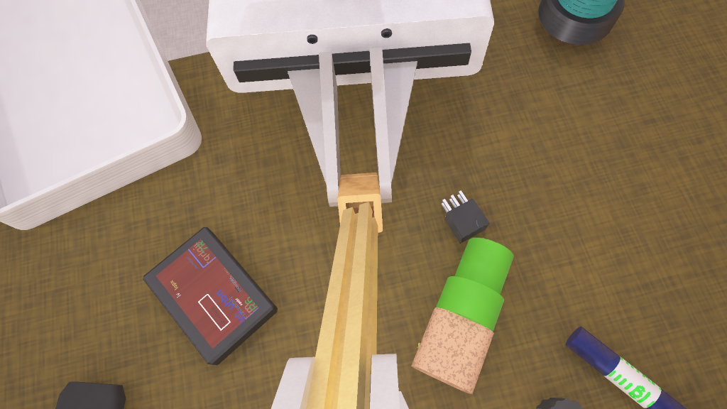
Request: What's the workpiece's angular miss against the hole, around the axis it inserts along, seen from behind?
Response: 16 degrees counterclockwise
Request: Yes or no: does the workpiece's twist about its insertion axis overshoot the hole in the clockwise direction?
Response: No
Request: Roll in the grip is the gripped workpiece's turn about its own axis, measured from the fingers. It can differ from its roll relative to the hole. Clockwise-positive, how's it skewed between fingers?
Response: -16°
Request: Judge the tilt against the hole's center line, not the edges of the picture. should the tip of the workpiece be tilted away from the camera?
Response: no
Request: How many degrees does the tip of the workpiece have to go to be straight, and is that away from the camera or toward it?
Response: 2°, toward the camera
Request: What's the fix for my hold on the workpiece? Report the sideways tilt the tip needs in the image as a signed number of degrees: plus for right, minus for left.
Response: -2°
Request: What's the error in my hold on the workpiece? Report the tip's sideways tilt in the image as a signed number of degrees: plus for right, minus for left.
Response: 2°
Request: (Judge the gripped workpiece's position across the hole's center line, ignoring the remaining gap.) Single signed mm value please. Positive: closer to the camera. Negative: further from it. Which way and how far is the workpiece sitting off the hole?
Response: 7.8
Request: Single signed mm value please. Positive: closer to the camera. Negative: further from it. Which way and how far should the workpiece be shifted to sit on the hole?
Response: -7.8
